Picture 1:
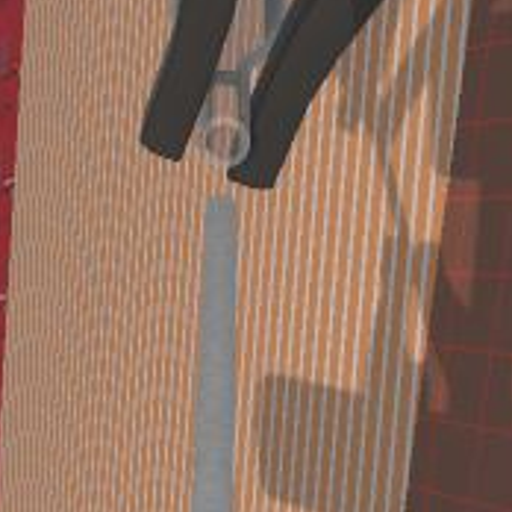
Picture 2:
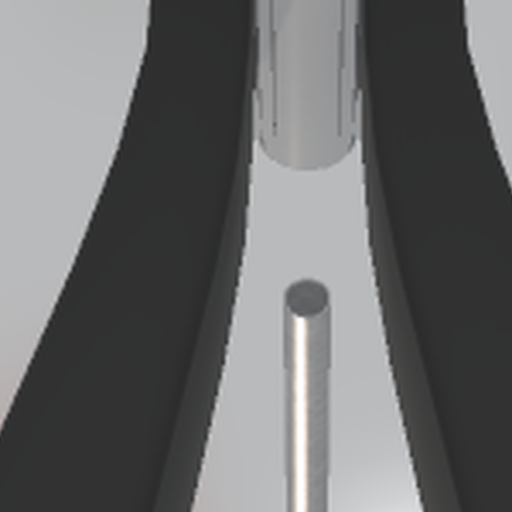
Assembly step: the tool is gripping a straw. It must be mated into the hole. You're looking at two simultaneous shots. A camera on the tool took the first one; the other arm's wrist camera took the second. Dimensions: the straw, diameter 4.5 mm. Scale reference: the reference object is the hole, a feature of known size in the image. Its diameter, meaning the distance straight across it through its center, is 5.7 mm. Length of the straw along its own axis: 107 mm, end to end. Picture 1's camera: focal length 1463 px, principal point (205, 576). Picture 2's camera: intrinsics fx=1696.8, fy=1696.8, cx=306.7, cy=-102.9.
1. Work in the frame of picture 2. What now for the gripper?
It's lined up and straight, so push it straight in.

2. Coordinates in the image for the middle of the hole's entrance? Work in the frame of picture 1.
(223, 142)

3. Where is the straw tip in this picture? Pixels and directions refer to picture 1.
(221, 208)

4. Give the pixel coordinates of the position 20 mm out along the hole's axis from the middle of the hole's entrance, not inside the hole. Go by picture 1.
(222, 197)

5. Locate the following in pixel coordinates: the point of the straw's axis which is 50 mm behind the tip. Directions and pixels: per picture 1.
(215, 394)

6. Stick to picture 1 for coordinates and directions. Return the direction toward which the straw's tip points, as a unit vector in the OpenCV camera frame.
[0.02, -0.63, 0.78]

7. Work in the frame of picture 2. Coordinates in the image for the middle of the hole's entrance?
(307, 132)

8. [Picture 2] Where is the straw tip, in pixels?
(307, 298)

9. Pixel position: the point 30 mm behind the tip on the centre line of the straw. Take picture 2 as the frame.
(307, 467)

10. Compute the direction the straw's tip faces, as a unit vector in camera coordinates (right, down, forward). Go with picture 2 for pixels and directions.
[0.00, -0.75, -0.66]

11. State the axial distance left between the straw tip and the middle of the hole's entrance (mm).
24 mm

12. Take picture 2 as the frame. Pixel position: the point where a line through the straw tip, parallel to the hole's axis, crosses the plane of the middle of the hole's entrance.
(307, 132)

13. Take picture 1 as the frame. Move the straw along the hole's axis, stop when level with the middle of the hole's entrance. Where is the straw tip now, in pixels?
(223, 142)
